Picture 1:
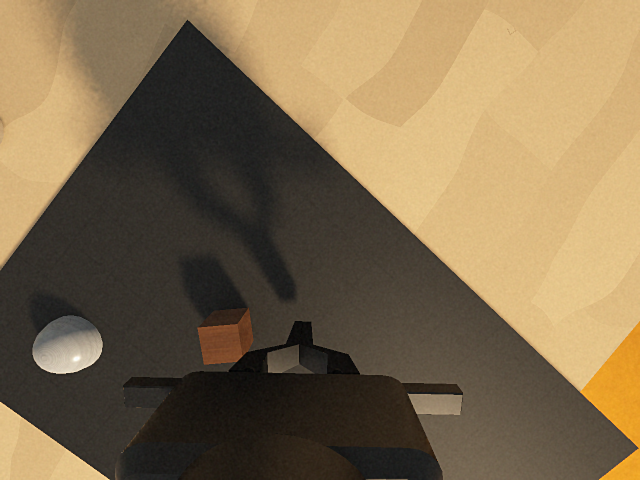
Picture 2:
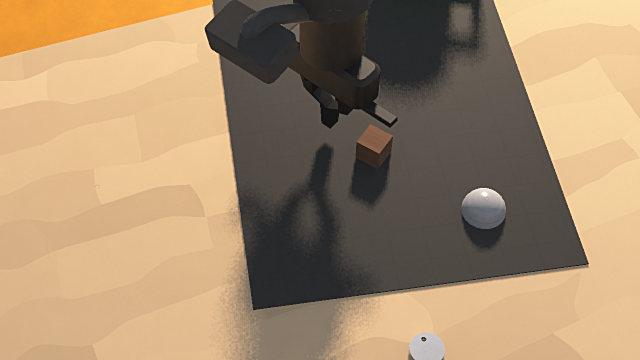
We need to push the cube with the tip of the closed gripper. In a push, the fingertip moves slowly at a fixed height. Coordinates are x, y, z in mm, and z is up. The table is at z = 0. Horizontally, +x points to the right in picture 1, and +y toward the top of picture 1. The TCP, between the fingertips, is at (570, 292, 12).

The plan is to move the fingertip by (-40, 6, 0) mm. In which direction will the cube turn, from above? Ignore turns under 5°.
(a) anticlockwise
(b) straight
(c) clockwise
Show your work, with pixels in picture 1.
The push goes from (302, 329) to (236, 320).
In picture 1, it goes mostly left.
The center of mass is at (227, 334).
The push's line passes above the center of mass.
Pushing left, above the center of mass, turns it counterclockwise.
Answer: a
